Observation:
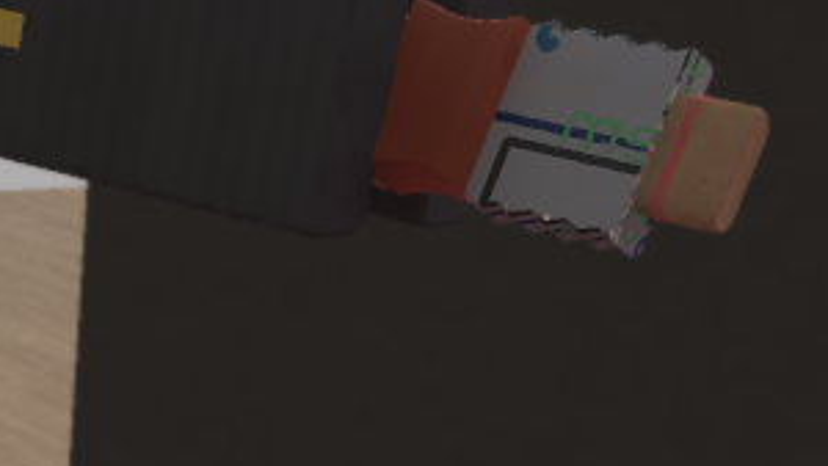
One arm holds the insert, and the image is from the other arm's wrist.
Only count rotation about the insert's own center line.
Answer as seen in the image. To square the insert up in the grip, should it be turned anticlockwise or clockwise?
Anticlockwise
